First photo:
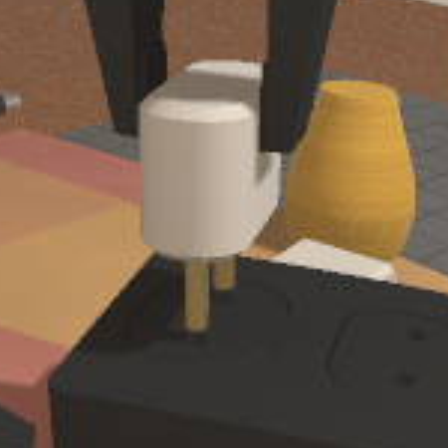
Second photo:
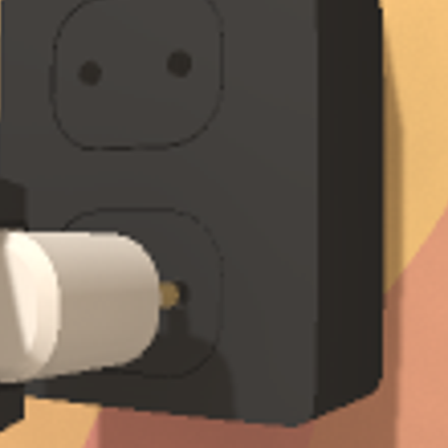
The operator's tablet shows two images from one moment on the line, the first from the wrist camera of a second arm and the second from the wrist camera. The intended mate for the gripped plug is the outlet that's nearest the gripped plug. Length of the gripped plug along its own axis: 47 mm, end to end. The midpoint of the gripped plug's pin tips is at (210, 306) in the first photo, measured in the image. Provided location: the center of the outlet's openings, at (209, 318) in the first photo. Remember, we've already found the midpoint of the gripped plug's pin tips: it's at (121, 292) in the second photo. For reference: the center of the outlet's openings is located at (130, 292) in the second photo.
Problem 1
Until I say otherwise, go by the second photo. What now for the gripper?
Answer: It's lined up and straight, so guide it straight in.
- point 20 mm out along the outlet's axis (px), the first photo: (211, 227)
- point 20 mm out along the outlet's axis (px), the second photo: (64, 296)
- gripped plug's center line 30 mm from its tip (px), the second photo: (14, 299)
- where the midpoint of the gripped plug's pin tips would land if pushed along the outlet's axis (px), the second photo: (129, 292)
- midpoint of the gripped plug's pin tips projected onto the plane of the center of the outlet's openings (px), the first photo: (210, 317)
